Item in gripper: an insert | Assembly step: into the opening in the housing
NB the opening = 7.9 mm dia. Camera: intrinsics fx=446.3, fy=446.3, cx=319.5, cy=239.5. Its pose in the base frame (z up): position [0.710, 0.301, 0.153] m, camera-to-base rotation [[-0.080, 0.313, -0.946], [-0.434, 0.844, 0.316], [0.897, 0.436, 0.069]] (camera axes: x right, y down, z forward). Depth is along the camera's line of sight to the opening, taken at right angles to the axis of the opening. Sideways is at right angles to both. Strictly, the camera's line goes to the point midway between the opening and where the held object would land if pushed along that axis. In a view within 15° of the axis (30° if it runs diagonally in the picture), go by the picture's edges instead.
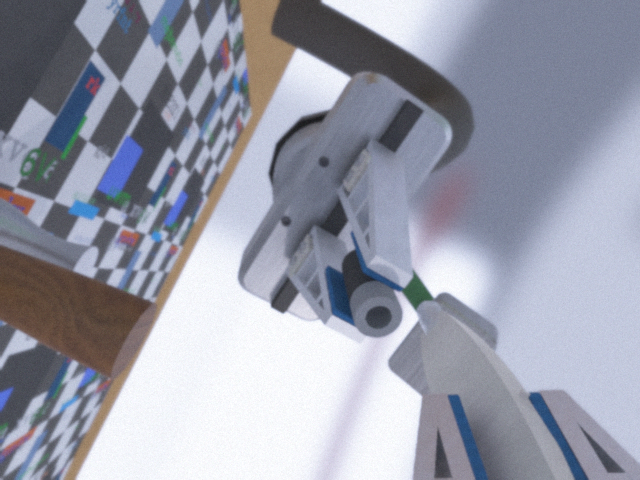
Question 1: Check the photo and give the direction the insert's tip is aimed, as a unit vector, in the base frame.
[-0.99, 0.04, -0.11]
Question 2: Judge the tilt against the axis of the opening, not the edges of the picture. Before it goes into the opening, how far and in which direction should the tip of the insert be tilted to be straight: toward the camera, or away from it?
3° toward the camera
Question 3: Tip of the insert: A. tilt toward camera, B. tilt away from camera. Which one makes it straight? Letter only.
A
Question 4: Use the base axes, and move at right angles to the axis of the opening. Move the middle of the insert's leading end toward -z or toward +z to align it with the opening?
-z
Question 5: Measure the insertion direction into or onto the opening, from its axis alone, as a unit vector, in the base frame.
[-0.99, 0.00, -0.15]
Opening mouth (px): (378, 317)
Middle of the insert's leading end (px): (427, 311)
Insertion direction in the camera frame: [-0.06, -0.38, 0.92]
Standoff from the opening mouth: 5.1 mm
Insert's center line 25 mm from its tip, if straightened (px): (458, 368)
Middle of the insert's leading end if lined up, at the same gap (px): (382, 327)
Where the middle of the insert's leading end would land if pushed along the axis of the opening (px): (423, 302)
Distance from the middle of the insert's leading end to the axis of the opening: 13.7 mm
